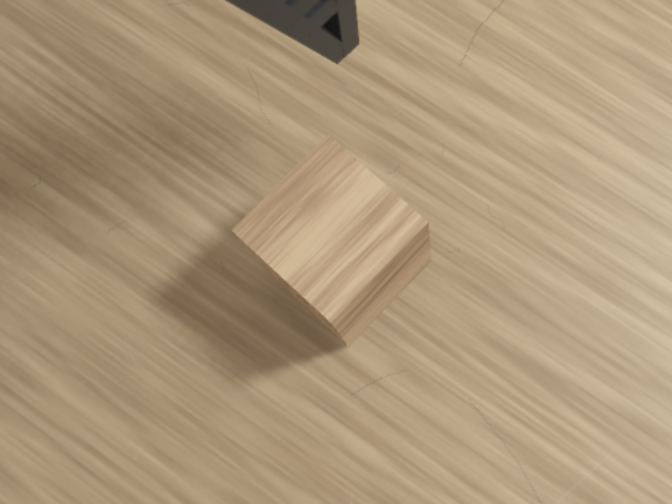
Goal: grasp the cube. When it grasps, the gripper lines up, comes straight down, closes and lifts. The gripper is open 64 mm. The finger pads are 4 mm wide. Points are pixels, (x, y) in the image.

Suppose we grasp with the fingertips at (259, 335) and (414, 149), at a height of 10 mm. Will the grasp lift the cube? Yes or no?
Yes
